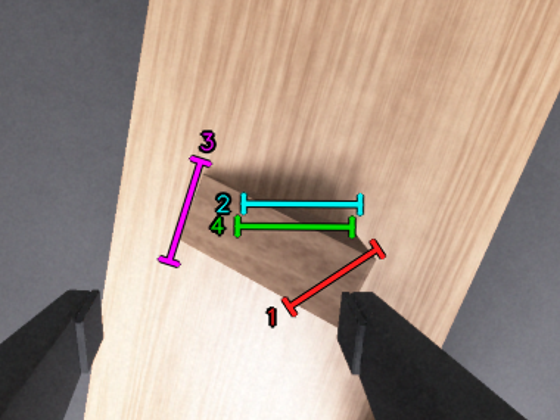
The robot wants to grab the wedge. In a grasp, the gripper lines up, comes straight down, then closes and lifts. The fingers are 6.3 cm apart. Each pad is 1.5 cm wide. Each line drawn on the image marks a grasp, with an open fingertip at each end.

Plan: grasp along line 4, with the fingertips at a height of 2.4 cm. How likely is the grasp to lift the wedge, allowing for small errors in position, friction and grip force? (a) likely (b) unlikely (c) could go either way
b
